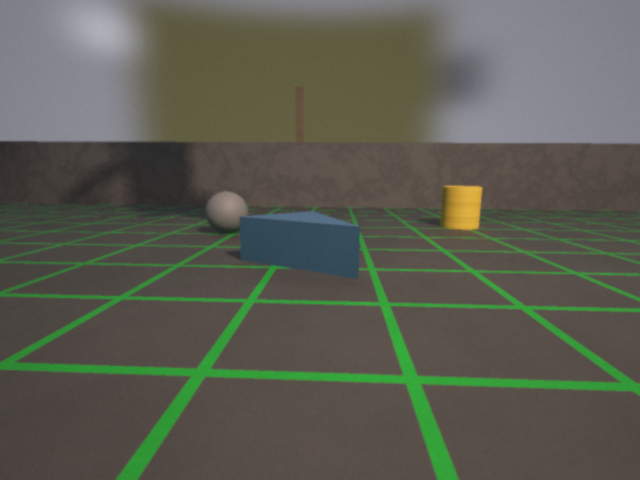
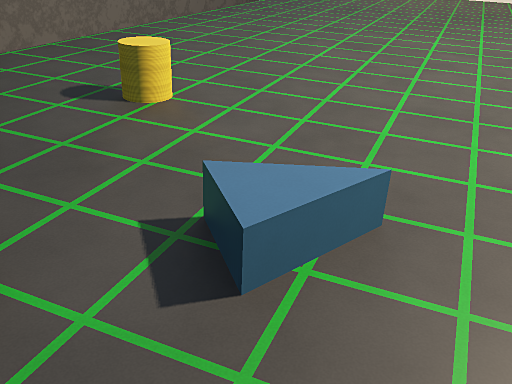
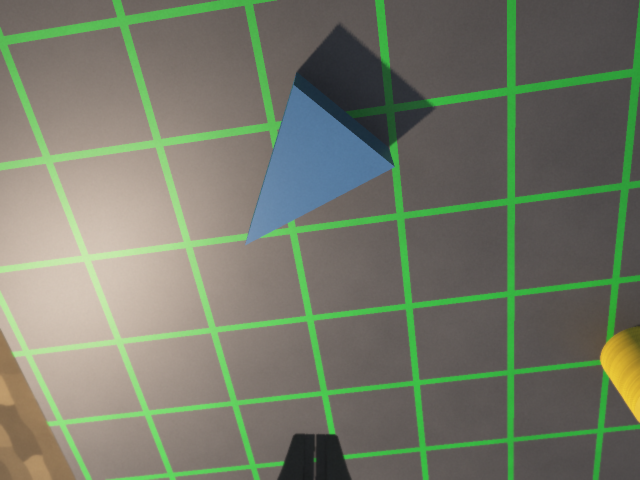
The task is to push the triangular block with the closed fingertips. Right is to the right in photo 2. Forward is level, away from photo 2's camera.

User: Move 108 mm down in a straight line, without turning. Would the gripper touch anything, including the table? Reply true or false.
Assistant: false
